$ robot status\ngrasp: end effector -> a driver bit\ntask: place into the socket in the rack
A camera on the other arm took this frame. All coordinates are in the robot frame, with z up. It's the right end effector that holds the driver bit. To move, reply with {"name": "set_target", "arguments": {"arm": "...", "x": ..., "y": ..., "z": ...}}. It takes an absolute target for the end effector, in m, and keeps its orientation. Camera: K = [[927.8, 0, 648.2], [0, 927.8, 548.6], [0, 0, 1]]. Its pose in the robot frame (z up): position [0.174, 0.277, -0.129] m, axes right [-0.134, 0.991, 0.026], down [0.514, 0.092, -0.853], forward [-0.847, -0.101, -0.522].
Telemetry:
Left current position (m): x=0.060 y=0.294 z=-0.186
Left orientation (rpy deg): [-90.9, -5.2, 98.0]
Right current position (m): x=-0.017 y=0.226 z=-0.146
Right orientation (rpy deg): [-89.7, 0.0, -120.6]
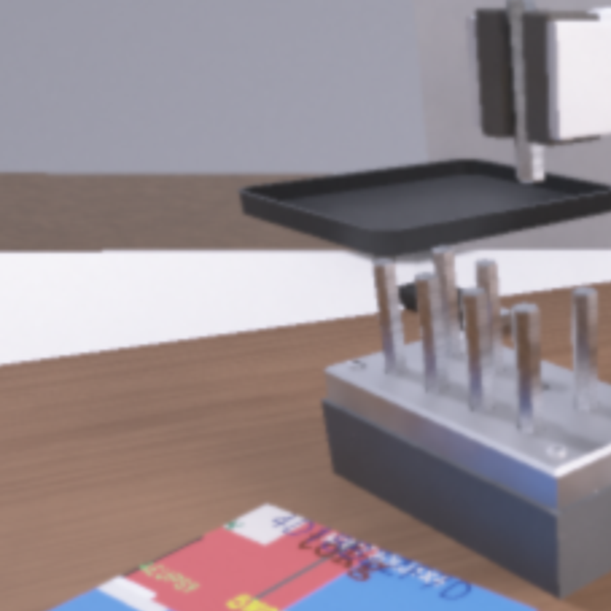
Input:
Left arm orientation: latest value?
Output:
[-90.9, -5.2, 98.0]
